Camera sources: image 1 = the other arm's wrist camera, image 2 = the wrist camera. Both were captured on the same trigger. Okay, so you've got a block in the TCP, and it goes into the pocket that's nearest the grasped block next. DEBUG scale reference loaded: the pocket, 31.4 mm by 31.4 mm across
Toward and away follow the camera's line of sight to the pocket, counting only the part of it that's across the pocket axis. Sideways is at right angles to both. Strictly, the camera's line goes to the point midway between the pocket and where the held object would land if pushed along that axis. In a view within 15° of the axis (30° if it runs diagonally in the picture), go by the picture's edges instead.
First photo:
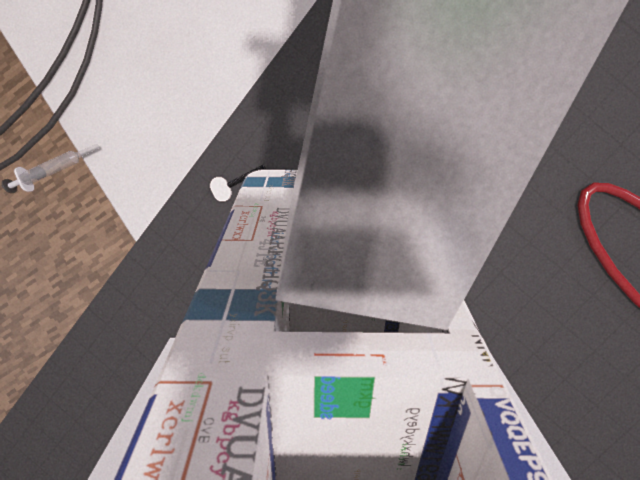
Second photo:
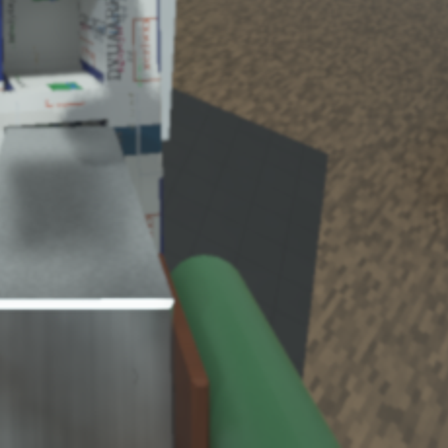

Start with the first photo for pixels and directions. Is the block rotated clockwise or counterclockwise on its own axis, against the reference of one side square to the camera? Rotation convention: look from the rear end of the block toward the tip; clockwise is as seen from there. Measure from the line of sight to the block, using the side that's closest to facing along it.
Counterclockwise
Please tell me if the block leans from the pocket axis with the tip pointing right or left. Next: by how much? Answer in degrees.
Left, 12°
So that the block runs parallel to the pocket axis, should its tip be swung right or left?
Right
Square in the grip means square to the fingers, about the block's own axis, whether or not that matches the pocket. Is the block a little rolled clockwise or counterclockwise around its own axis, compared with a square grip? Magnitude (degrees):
0°
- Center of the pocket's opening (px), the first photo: (355, 278)
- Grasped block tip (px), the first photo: (355, 266)
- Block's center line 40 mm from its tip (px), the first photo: (425, 60)
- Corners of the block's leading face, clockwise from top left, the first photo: (290, 218), (408, 241), (441, 329), (279, 301)
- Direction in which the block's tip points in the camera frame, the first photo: [-0.22, 0.83, 0.51]
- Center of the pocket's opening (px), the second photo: (57, 175)
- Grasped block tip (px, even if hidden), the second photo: (60, 179)
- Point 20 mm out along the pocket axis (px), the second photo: (74, 203)
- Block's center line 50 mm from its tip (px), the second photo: (62, 271)
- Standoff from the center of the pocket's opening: 3.3 mm
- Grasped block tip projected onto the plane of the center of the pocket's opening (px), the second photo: (58, 175)
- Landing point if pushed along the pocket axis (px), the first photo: (354, 278)
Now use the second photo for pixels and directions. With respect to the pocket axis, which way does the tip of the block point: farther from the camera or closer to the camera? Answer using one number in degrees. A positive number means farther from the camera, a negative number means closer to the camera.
6
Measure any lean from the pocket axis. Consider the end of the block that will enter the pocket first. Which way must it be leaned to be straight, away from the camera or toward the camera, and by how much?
Toward the camera, 6°
